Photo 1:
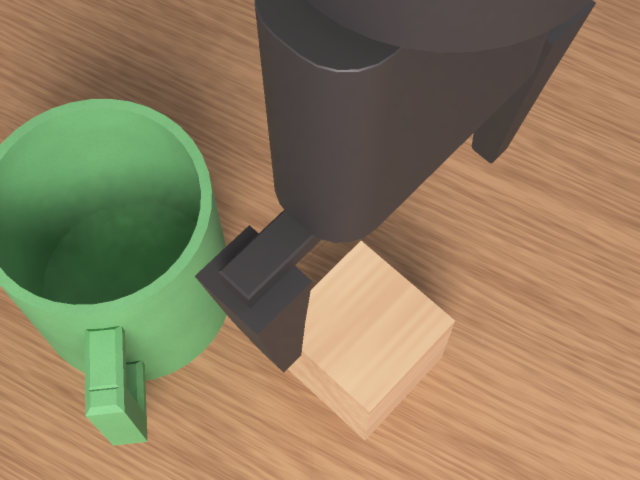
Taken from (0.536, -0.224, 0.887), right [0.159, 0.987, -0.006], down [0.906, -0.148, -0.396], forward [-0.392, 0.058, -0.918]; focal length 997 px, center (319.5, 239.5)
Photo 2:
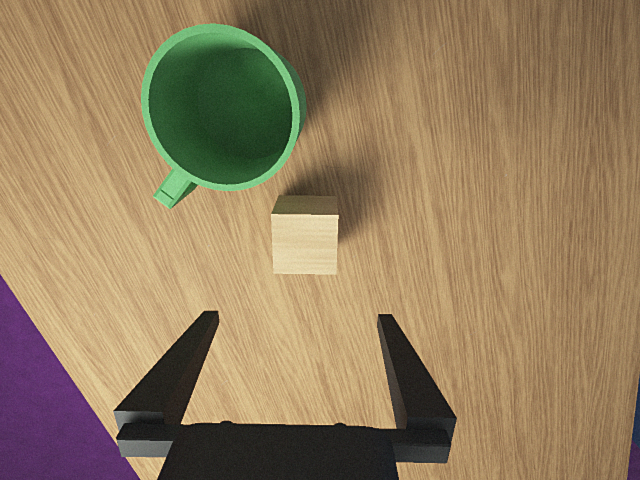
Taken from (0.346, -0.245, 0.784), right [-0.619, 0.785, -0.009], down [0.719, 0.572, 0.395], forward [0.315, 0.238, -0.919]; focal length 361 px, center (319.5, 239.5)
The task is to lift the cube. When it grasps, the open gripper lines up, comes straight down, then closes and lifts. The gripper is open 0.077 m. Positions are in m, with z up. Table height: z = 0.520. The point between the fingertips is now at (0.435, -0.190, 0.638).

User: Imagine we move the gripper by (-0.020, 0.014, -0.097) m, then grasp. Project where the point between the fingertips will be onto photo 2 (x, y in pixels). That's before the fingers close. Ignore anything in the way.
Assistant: (337, 230)

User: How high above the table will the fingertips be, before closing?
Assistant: 0.020 m

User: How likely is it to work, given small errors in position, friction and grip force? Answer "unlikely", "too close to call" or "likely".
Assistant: unlikely
